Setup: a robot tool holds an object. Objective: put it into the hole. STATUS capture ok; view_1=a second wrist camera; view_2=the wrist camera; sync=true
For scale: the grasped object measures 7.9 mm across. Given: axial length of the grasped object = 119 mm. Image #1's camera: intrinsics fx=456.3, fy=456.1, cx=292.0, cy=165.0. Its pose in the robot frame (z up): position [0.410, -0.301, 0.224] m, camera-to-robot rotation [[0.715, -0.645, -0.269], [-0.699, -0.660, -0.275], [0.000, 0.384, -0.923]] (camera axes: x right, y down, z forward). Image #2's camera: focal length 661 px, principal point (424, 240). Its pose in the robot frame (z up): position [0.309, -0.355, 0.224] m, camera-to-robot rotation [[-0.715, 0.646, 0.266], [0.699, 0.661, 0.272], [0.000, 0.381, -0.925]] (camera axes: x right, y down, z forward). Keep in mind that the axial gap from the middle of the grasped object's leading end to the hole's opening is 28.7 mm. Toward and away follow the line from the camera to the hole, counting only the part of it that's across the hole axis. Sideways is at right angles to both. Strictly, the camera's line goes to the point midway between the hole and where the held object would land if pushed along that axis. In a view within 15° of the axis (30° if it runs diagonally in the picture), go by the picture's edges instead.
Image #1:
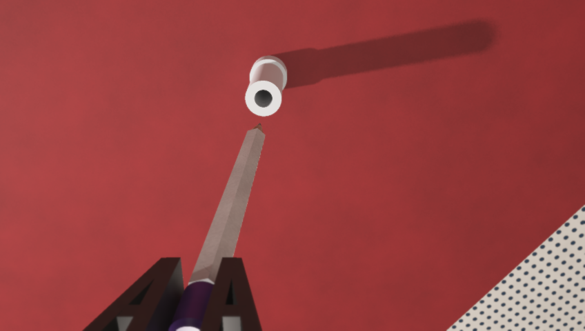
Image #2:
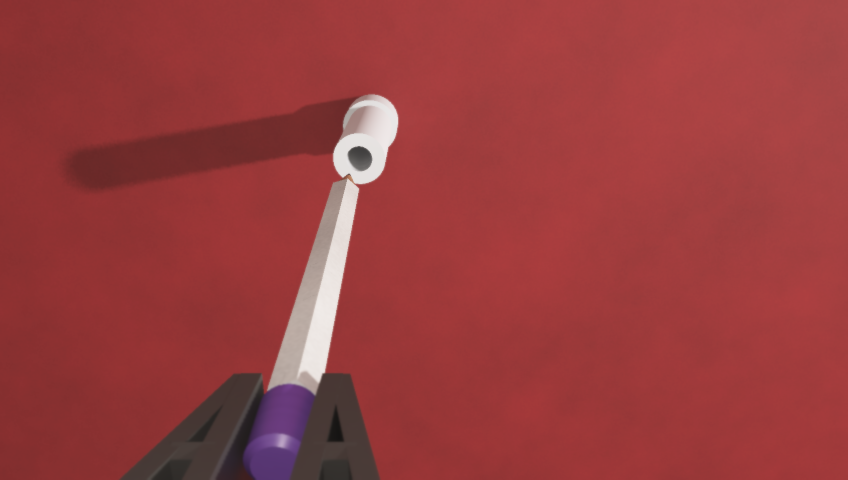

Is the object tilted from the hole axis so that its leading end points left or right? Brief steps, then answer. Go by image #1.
Leading end at (259, 124)
50 mm back along its center line: (243, 174)
If it were straight, that would be at (249, 172)
The difference has a component of 5.1 px left
At about 3.26 px/mm, that's 5.1 / 3.26 = 1.6 mm
Its tail end leans asin(1.6 / 50) = 2° that way, so its leading end points right
Answer: right
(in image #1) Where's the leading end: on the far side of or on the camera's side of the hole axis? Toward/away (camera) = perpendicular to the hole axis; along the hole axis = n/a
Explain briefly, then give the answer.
Image #1: leading end at (259, 124), hole at (263, 98)
Image #2: leading end at (349, 174), hole at (359, 158)
Let g be the gap along the axis, d the offset away from image #1's camera, and s the offset to the right in image #1
s ≈ 0.9 mm
In image #1 it looks 10.4 mm out along the axis: 0.25 g + 0.97 d - 0.01 s = 10.4
In image #2 it looks 5.1 mm out along the axis: 0.28 g - 0.95 d + 0.1 s = 5.1
Solving: g = 29.0 mm, d = 3.3 mm
Answer: far side
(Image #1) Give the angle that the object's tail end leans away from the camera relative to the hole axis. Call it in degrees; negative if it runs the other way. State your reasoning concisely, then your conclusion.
Leading end at (259, 124)
50 mm back along its center line: (243, 174)
If it were straight, that would be at (249, 172)
The difference has a component of 2.4 px away from the camera
At about 2.96 px/mm, that's 2.4 / 2.96 = 0.8 mm
Its tail end leans asin(0.8 / 50) = 1° that way, so its leading end points towards the camera
Answer: 1
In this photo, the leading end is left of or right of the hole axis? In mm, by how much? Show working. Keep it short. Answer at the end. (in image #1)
Leading end at (259, 124), hole at (263, 98)
Gap along the axis ≈ 28.7 mm
Pushed straight in, it lands at (263, 105)
Its miss has a component of 2.0 px right
Scale that way ≈ 2.16 px/mm
Offset = 2.0 / 2.16 = 0.9 mm
Answer: right, 0.9 mm
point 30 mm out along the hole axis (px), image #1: (259, 117)
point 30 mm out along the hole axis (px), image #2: (349, 187)
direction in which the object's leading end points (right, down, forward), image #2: [-0.03, -0.37, 0.93]
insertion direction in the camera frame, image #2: [0.00, -0.38, 0.92]
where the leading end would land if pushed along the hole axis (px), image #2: (358, 148)
